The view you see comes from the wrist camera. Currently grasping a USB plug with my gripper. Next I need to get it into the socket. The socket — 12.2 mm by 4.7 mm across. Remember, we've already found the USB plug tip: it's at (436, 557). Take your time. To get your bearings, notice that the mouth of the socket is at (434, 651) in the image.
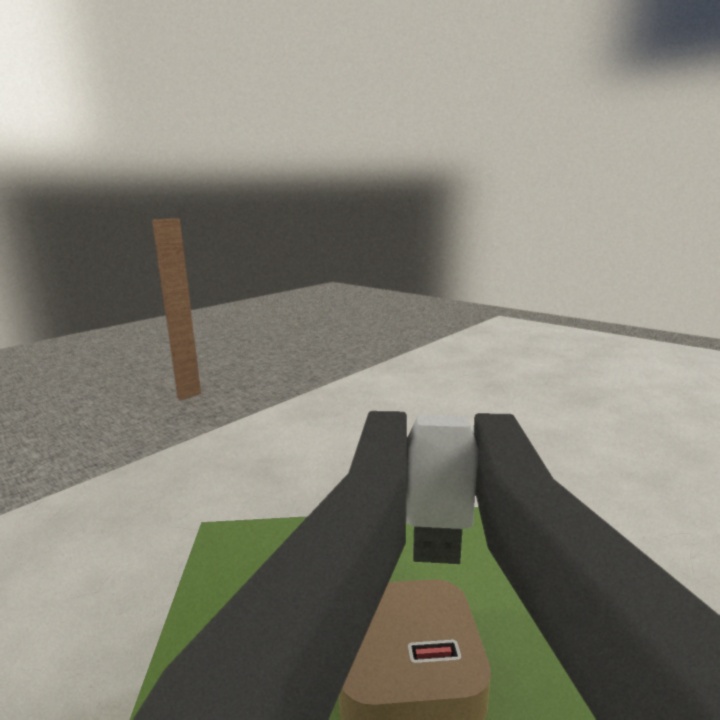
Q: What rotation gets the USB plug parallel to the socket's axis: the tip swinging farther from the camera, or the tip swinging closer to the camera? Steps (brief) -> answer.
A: If it were straight, the USB plug would be seen about 50° from end-on
It's seen about 52° from end-on
Its upper end leans 52 - 50 = 2° farther from the camera, so its tip points closer to the camera
Final answer: farther
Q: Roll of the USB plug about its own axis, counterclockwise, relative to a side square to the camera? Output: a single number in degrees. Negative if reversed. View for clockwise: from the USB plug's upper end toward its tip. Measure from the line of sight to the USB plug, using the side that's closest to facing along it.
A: 5
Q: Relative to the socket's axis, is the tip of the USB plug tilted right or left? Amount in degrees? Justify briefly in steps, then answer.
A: Tip at (436, 557)
30 mm back along its center line: (441, 453)
If it were straight, that would be at (440, 455)
The difference has a component of 1.0 px right
At about 4.19 px/mm, that's 1.0 / 4.19 = 0.2 mm
Its upper end leans asin(0.2 / 30) = 0° that way
Final answer: 0°
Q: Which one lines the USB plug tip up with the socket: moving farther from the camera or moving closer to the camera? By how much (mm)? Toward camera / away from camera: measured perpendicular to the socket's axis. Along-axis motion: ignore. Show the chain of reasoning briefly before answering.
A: Tip at (436, 557), socket at (434, 651)
Gap along the axis ≈ 29.1 mm
Pushed straight in, it lands at (432, 643)
Its miss has a component of 6.8 px farther from the camera
Scale that way ≈ 3.06 px/mm
Offset = 6.8 / 3.06 = 2.2 mm
Final answer: 2.2 mm closer
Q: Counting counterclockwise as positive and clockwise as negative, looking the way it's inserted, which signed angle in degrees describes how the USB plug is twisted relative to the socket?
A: -9°
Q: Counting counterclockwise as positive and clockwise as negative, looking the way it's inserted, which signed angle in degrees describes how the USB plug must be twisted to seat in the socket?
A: 9°
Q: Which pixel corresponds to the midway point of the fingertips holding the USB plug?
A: (439, 444)
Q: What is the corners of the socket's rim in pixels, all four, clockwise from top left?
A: (410, 645), (454, 642), (458, 656), (413, 660)
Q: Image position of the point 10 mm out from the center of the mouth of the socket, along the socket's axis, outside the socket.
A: (435, 622)
